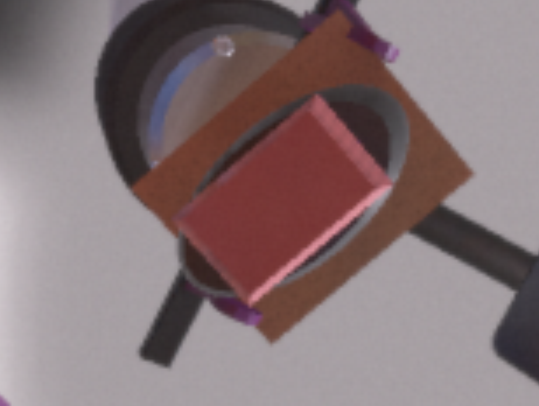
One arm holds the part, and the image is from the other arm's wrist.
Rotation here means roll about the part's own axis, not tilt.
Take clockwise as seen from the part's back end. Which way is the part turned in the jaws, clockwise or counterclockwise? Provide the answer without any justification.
counterclockwise
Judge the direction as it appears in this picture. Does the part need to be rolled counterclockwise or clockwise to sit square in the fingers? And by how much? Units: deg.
counterclockwise, 22 deg
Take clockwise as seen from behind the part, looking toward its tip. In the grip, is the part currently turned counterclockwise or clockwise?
counterclockwise
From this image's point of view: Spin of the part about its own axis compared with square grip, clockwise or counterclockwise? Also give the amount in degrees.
clockwise, 22 deg
